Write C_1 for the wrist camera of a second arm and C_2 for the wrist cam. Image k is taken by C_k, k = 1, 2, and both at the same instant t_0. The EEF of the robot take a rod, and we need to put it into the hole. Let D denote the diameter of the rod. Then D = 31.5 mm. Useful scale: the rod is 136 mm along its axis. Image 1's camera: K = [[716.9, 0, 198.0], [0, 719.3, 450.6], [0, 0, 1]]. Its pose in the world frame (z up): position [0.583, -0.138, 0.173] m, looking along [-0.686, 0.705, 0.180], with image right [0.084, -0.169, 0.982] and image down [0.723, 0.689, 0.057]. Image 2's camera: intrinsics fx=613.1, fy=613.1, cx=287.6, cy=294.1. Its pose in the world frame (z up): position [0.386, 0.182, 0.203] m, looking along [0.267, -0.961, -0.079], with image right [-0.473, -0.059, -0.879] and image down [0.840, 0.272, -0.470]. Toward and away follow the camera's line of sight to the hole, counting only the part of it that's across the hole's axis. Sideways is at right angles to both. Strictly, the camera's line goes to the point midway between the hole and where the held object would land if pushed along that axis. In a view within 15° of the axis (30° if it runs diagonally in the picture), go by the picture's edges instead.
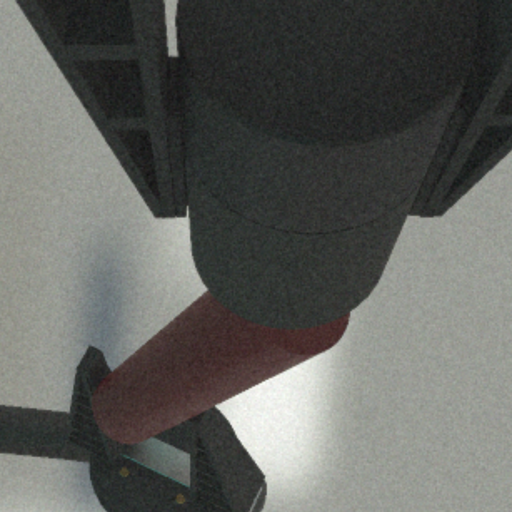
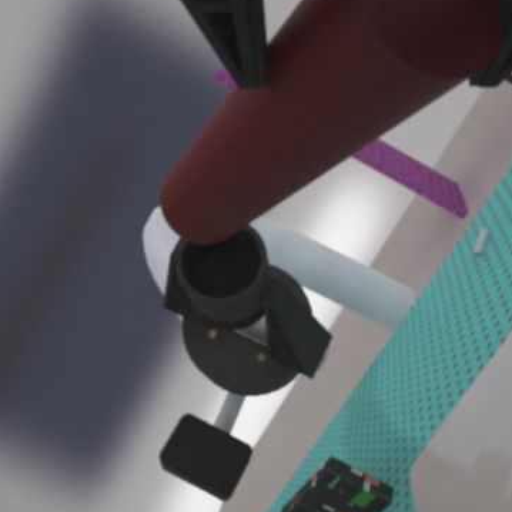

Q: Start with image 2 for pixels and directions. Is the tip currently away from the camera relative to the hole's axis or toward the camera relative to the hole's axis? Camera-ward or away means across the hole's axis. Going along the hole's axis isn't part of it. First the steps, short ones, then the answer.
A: Image 2: tip at (202, 203), hole at (220, 259)
Image 1: tip at (299, 294), hole at (289, 239)
Let g be the gap along the axis, d the offset away from image 2's camera, and s the offset to the right in image 2
s ≈ 1.5 mm
In image 2 it looks 21.6 mm out along the axis: 0.34 g + 0.94 d - 0.01 s = 21.6
In image 1 it looks 12.8 mm out along the axis: 0.53 g - 0.66 d - 0.52 s = 12.8
Solving: g = 37.4 mm, d = 9.5 mm
Answer: Away

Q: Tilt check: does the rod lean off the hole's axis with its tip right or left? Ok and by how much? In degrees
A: 21° left

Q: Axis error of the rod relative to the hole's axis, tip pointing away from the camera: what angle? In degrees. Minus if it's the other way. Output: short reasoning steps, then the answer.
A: Tip at (202, 203)
50 mm back along its center line: (250, 158)
If it were straight, that would be at (175, 133)
The difference has a component of 40.6 px toward the camera
At about 3.1 px/mm, that's 40.6 / 3.1 = 13.1 mm
Its tail end leans asin(13.1 / 50) = 15° that way, so its tip points away from the camera
Answer: 15
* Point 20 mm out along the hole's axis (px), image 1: (280, 288)
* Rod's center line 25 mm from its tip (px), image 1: (252, 325)
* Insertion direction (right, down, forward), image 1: [-0.03, -0.27, -0.96]
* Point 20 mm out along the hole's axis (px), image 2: (214, 243)
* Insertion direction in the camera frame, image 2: [0.02, 0.26, 0.97]
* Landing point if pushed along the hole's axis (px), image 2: (216, 238)
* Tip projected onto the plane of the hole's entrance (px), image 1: (318, 206)
